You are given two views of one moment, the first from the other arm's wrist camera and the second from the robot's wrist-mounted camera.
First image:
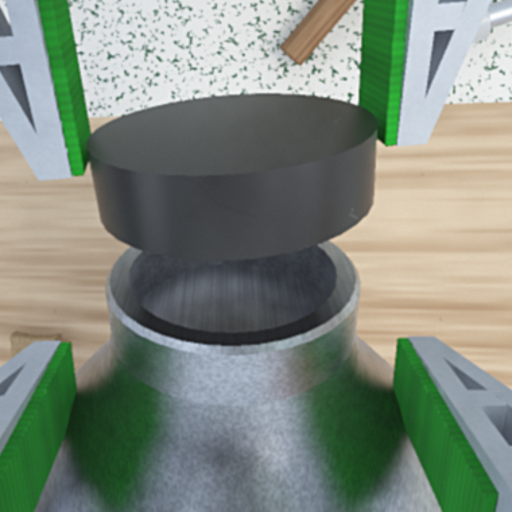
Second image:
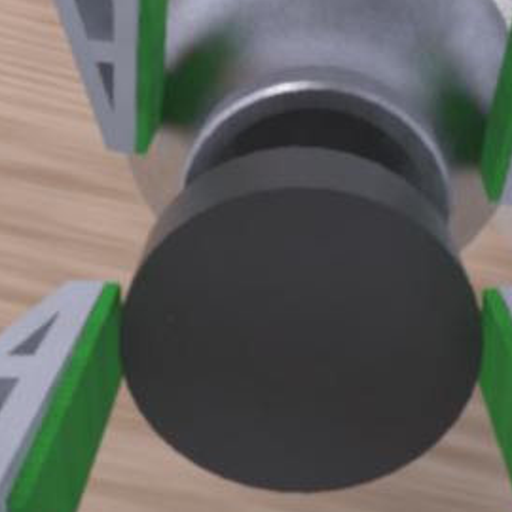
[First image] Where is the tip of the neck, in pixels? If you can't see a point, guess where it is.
[232, 268]

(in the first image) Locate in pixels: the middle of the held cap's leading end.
[235, 195]

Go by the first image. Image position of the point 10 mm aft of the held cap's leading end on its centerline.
[231, 137]

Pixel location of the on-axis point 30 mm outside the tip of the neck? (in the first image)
[229, 83]

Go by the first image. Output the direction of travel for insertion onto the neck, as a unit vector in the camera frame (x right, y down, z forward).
[0.02, 0.90, 0.44]

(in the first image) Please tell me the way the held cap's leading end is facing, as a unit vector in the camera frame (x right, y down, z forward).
[0.08, 0.90, 0.43]

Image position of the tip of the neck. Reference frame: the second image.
[313, 216]

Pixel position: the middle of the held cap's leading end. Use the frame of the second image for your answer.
[299, 296]

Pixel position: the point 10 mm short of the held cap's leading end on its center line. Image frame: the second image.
[299, 341]

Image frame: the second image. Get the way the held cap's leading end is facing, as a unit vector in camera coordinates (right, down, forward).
[0.02, -0.33, 0.94]

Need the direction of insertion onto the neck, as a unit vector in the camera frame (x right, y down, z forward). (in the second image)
[0.07, -0.31, 0.95]

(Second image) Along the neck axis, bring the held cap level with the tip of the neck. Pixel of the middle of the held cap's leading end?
[302, 261]

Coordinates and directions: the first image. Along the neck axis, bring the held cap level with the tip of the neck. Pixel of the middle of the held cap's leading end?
[235, 245]

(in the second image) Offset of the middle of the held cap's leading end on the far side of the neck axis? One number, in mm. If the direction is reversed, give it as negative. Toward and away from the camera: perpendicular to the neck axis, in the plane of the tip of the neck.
8

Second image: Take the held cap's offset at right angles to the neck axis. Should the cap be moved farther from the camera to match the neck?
No

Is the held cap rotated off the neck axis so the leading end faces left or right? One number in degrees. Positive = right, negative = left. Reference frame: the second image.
-3

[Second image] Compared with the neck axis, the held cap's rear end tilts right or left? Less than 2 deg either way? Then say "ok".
right

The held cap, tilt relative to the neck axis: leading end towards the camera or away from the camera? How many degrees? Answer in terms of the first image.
towards, 1 deg
